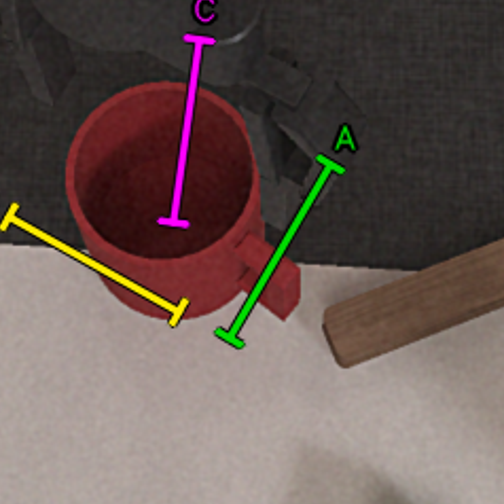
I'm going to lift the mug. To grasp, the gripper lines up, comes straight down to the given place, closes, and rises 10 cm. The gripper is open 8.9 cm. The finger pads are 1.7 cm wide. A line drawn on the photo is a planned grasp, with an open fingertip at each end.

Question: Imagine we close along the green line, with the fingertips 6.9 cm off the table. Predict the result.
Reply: It's held firmly, and lifts cleanly.
